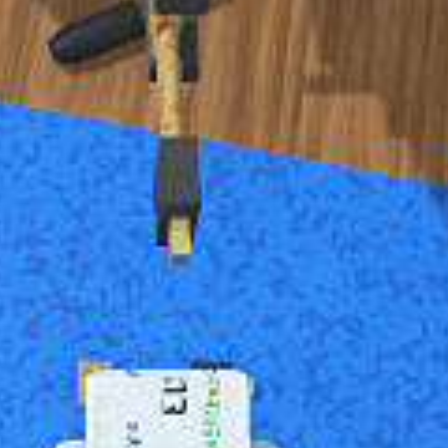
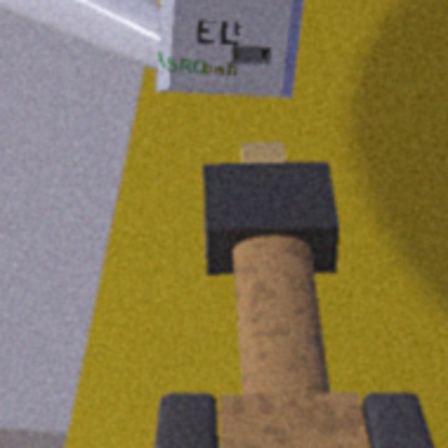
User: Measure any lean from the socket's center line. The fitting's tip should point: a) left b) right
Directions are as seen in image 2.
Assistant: b
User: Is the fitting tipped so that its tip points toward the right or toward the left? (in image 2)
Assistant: Its tip points toward the left.
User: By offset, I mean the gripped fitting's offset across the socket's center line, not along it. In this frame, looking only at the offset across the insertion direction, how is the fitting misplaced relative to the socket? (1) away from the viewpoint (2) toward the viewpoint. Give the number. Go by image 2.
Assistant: 2
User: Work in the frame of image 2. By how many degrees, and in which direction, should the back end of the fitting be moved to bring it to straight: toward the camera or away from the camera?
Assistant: 1.9°, away from the camera
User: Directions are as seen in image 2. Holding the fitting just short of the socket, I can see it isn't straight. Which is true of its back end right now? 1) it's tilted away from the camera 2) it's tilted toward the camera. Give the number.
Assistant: 2
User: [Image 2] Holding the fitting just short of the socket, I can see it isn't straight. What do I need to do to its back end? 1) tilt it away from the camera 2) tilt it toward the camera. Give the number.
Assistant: 1
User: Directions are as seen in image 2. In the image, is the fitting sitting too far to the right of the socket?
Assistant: Yes
